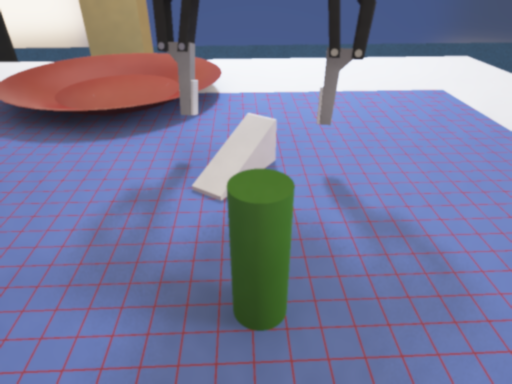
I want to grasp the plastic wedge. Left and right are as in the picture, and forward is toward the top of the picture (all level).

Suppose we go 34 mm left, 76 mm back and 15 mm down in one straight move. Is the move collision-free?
Yes.
